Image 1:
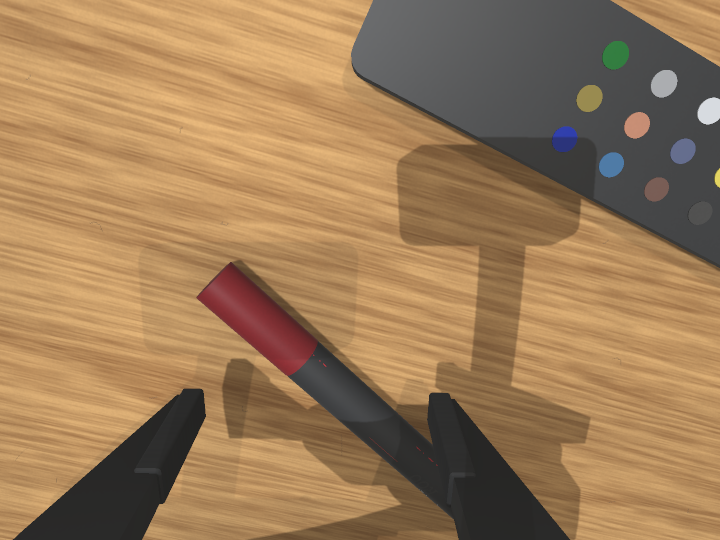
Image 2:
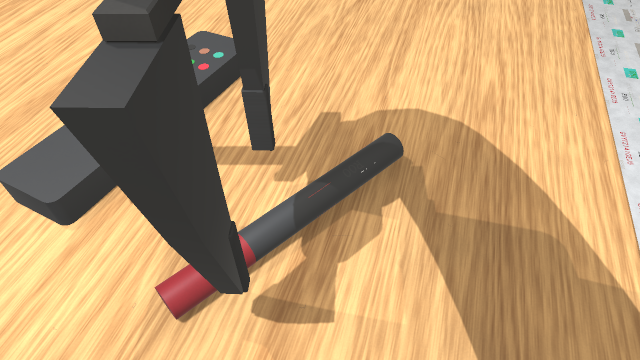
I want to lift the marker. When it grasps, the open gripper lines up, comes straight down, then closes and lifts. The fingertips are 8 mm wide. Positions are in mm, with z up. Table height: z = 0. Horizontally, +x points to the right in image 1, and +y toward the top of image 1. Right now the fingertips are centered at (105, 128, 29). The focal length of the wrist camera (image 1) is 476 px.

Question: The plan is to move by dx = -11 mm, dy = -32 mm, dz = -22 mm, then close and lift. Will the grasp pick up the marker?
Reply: No
